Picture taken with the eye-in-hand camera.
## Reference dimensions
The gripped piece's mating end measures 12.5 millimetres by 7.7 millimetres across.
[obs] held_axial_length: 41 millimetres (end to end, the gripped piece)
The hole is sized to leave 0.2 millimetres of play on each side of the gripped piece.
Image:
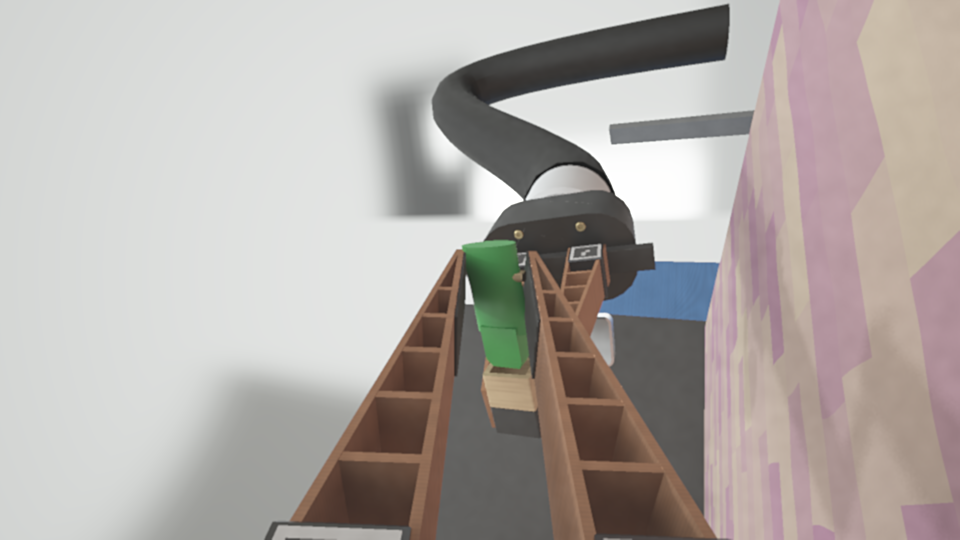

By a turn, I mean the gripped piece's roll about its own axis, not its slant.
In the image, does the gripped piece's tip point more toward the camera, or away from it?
away
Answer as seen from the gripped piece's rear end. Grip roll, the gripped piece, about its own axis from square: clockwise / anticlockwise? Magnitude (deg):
clockwise, 28°
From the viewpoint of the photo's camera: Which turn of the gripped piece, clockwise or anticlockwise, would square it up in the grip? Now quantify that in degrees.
anticlockwise, 28°
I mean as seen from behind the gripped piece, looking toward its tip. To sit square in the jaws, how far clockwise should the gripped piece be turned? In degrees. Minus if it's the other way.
-28
